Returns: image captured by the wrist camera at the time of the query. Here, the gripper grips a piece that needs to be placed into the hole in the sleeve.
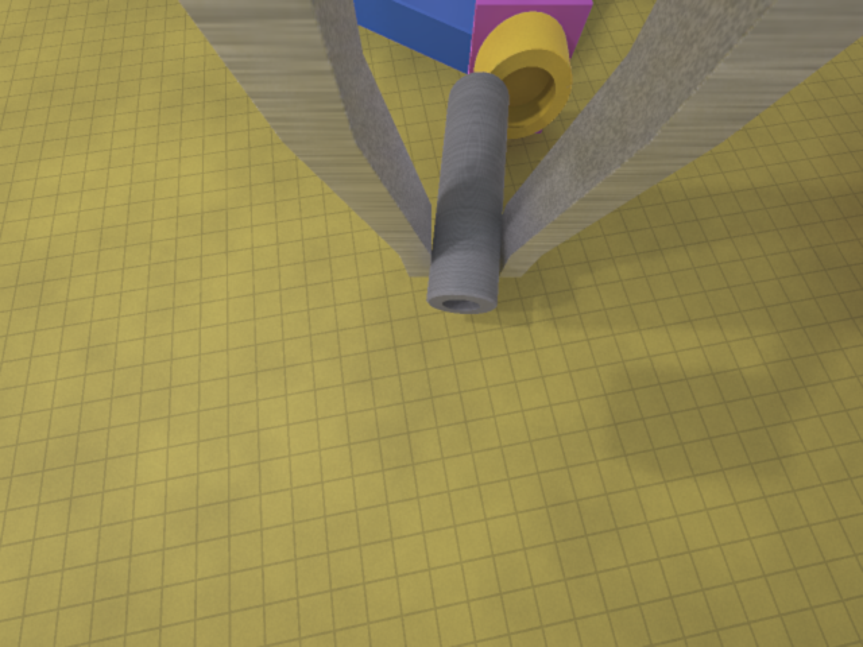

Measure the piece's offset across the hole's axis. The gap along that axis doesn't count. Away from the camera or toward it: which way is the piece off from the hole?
toward
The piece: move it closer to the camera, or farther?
Farther
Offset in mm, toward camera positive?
6.2 mm
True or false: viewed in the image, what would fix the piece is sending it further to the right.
True
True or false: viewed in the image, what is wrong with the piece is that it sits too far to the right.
False
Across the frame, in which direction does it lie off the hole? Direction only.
left
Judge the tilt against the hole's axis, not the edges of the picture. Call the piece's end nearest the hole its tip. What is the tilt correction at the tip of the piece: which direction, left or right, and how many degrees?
Left, 6°
